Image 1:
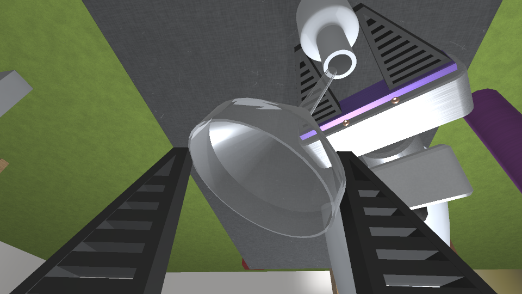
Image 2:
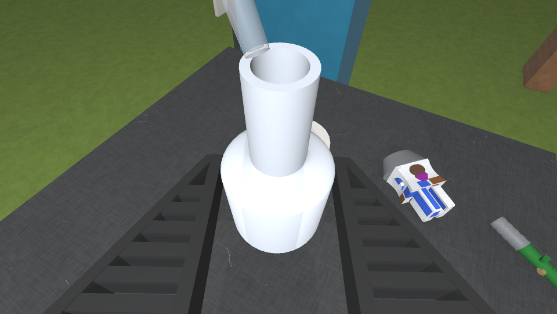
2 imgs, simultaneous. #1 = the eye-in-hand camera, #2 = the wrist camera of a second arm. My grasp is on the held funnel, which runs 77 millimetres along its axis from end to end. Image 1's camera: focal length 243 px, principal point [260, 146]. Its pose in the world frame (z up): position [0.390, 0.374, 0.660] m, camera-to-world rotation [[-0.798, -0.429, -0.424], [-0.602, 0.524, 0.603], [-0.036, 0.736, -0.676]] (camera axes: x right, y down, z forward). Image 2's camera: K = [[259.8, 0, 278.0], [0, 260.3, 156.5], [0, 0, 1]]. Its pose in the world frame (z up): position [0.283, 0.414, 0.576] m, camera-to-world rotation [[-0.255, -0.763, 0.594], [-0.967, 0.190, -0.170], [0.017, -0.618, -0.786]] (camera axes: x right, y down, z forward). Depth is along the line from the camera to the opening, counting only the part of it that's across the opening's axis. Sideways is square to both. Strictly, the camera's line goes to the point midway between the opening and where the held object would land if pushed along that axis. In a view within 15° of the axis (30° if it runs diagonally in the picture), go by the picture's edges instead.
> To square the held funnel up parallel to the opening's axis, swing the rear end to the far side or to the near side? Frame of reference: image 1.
far side
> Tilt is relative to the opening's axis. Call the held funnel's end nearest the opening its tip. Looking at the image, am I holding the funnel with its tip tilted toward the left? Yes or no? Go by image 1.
No
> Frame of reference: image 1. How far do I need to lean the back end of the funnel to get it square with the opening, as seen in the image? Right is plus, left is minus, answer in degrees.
22.9°
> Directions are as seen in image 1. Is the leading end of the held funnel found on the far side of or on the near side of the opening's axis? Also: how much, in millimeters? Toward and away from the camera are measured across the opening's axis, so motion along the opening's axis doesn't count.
0.2 mm to the far side
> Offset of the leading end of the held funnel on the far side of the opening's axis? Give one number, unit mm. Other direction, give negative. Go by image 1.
0.2
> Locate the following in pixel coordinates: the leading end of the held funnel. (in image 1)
[331, 71]
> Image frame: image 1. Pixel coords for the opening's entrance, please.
[339, 65]
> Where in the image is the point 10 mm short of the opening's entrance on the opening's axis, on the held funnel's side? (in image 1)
[343, 76]
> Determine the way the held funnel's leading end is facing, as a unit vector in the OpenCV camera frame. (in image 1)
[0.48, -0.64, 0.60]
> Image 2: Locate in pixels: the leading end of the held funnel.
[257, 53]
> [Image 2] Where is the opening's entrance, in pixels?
[280, 64]
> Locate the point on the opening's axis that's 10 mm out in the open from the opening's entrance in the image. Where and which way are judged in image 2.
[281, 9]
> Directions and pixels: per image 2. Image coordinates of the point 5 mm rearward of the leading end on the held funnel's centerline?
[246, 24]
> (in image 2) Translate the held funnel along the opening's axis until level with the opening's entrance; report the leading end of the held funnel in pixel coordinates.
[257, 62]
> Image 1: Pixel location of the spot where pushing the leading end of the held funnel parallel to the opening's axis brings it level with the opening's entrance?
[331, 69]
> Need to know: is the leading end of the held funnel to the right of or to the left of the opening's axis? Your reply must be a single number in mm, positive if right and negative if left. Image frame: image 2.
-4.3
